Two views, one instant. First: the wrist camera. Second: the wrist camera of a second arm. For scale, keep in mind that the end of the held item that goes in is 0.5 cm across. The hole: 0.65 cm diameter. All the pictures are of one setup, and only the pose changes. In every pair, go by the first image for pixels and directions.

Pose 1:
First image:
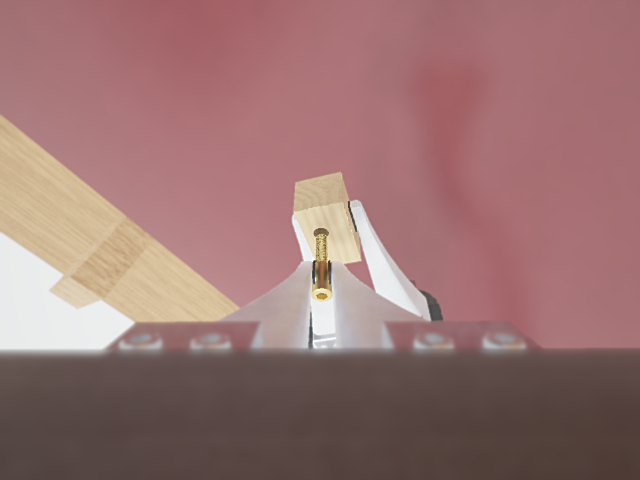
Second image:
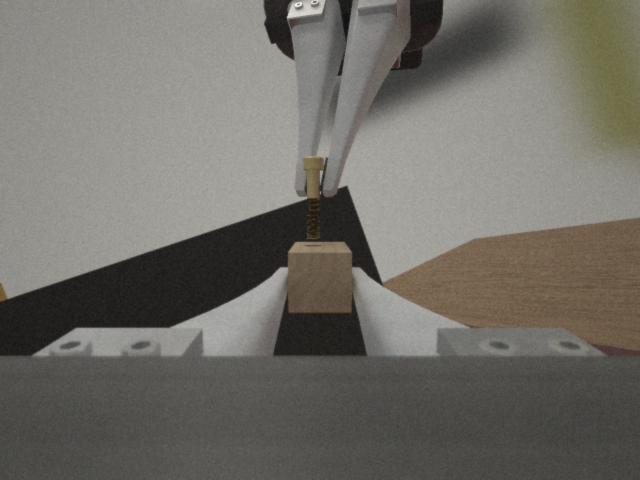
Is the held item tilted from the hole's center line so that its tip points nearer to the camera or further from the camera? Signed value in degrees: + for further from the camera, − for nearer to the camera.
0.3

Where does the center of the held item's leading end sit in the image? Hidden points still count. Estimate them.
(321, 238)

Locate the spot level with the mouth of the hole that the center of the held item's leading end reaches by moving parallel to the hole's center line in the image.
(321, 233)

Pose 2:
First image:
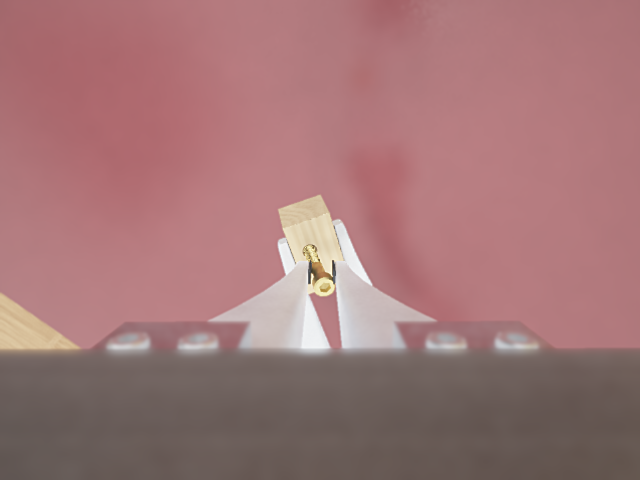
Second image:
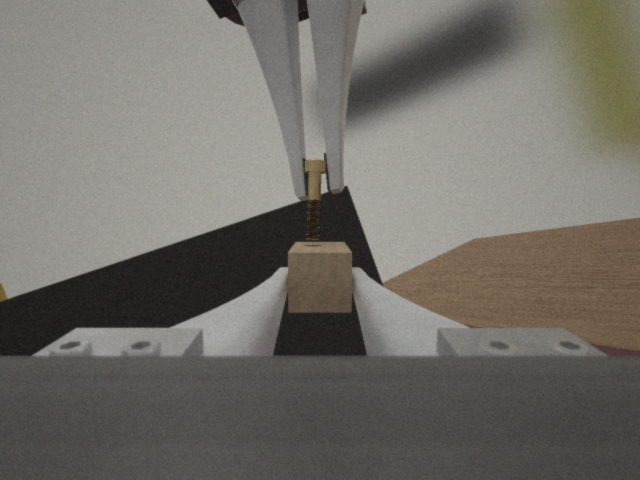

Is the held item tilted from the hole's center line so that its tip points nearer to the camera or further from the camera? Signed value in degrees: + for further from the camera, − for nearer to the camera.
3.2

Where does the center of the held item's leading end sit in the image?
(309, 250)

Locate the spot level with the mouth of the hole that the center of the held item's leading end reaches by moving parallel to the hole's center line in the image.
(308, 247)
